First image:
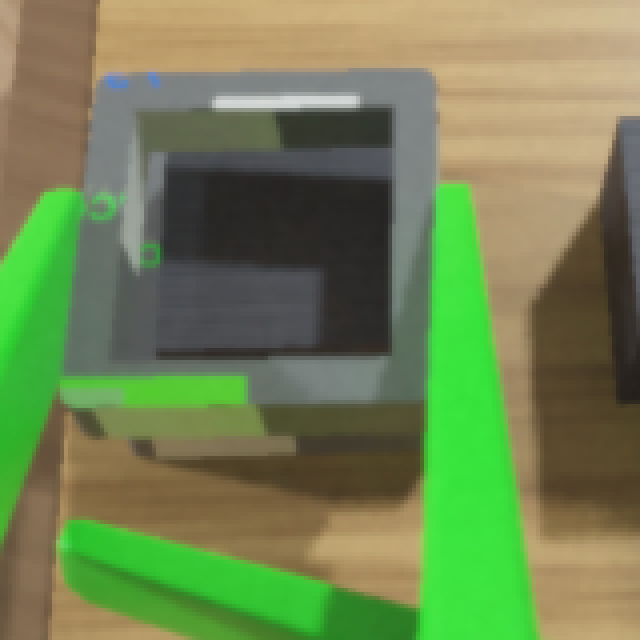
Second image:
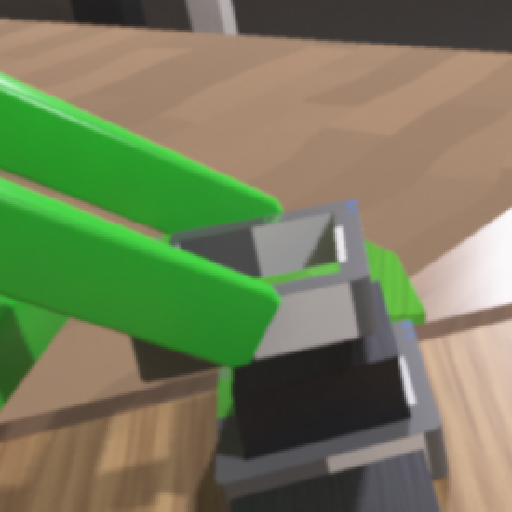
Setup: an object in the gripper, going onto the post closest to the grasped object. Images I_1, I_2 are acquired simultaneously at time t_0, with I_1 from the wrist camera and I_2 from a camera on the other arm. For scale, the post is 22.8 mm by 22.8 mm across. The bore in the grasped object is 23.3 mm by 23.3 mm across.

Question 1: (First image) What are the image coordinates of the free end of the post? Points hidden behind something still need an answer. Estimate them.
(283, 230)
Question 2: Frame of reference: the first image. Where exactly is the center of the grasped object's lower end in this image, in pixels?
(268, 267)
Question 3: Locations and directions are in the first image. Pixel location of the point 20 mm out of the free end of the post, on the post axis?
(275, 133)
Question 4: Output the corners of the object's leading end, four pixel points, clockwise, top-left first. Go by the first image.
(113, 116), (439, 110), (440, 434), (77, 440)
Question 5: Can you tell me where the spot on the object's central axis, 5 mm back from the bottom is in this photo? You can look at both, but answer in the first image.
(261, 244)
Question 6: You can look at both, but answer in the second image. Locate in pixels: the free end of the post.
(311, 333)
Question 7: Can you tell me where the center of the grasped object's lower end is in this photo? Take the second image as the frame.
(264, 308)
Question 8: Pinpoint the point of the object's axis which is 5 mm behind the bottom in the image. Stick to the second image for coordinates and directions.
(258, 277)
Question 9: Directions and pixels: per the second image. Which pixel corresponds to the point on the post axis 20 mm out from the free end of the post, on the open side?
(286, 210)
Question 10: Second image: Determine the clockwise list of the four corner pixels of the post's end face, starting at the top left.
(232, 313), (379, 279), (399, 355), (231, 396)
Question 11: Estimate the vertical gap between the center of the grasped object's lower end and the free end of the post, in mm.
5.0
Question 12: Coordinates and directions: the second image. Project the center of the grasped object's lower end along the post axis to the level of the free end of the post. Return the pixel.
(271, 338)
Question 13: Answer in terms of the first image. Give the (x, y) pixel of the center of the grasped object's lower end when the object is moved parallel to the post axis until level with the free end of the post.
(270, 288)
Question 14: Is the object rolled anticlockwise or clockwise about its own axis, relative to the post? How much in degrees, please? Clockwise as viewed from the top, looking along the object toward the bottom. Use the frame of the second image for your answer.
2° clockwise
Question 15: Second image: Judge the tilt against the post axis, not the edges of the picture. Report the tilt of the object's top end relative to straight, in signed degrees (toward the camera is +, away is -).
-4°
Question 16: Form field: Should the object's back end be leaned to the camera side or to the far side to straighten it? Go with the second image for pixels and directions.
The back end should be leaned 4° to the camera side.
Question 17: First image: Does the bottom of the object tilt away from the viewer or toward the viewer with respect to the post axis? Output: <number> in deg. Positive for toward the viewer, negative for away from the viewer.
1
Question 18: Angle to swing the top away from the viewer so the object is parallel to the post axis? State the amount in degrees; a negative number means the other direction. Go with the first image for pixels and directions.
-1
